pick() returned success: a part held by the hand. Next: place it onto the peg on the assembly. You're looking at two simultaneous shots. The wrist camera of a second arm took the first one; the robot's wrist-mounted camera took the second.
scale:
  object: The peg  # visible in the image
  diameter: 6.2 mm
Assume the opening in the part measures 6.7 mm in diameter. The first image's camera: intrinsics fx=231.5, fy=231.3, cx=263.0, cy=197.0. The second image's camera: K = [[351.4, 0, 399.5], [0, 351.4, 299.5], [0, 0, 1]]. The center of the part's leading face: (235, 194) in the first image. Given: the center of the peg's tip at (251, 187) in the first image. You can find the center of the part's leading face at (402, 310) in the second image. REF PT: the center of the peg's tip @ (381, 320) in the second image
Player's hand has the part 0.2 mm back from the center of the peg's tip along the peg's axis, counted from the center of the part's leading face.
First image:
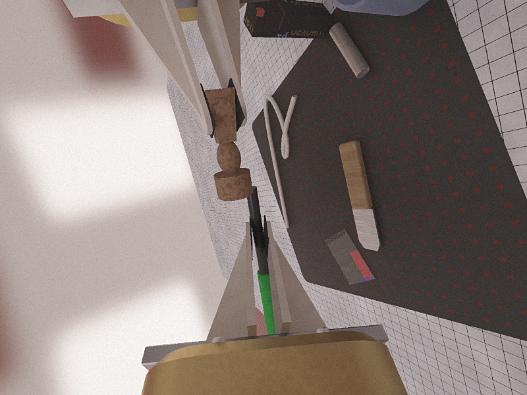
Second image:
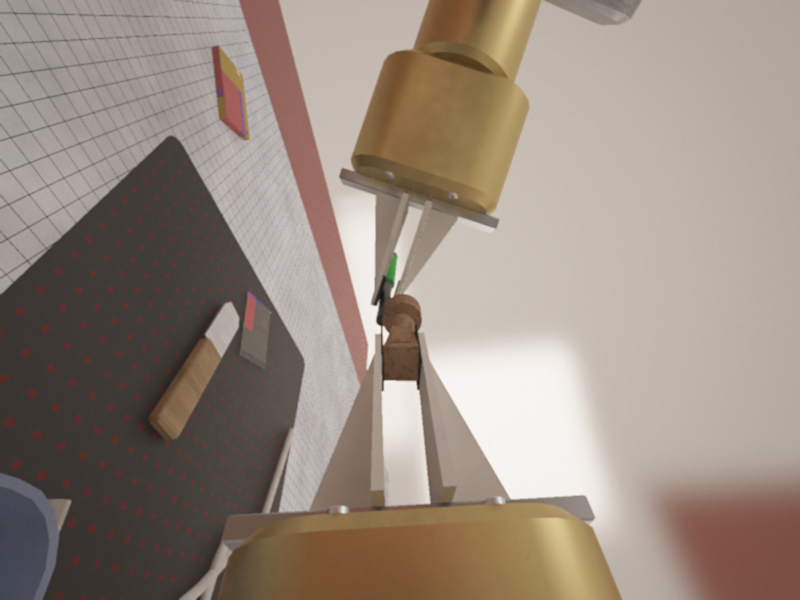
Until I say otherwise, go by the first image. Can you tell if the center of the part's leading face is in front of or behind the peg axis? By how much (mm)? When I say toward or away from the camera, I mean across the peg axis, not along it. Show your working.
The first image: leading end at (235, 194), peg at (251, 187)
The second image: leading end at (402, 310), peg at (381, 320)
Let g be the gap along the axis, d the offset away from the first image's camera, and s the offset to the right in the first image
s ≈ -8.4 mm
In the first image it looks -2.2 mm out along the axis: 0.96 g + 0.3 d + 0.01 s = -2.2
In the second image it looks -6.3 mm out along the axis: 0.42 g + 0.9 d - 0.08 s = -6.3
Solving: g = 0.3 mm, d = -7.9 mm
Answer: In front, 7.9 mm
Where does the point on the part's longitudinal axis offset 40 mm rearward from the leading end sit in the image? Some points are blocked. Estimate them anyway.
(220, 110)
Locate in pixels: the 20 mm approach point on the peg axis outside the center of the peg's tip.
(245, 150)
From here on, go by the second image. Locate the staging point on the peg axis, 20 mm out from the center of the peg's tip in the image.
(378, 340)
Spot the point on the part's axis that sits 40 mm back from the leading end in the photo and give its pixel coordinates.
(401, 352)
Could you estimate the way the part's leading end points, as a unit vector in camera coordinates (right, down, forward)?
[0.02, -0.36, 0.93]
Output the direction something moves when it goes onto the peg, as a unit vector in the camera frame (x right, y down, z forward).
[0.02, -0.36, 0.93]
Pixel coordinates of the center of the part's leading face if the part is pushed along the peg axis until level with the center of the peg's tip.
(402, 310)
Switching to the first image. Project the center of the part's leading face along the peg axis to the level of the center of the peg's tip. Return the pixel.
(235, 194)
